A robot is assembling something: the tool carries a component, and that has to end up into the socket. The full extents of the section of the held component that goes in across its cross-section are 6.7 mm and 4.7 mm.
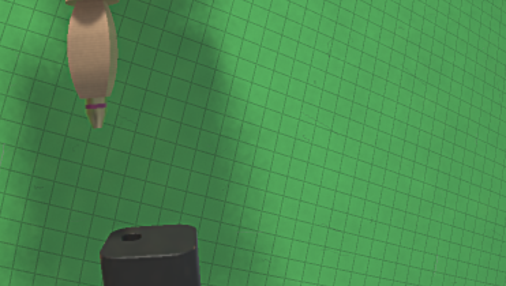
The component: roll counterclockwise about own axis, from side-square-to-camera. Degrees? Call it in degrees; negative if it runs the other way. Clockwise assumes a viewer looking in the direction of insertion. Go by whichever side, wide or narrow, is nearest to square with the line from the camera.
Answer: -10
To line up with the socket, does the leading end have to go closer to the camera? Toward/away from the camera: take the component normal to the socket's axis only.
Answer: no
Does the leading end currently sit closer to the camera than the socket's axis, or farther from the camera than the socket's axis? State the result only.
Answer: closer
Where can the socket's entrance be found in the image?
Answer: (131, 237)
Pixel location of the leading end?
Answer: (97, 127)
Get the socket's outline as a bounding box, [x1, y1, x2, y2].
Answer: [120, 233, 141, 241]
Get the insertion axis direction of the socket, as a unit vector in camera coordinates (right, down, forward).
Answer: [0.02, 0.97, 0.23]
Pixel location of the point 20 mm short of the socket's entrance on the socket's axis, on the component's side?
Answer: (124, 156)
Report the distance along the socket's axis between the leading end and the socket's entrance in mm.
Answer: 28 mm
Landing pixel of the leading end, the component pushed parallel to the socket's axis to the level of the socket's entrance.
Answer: (108, 249)
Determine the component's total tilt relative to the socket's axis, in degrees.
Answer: 0 degrees
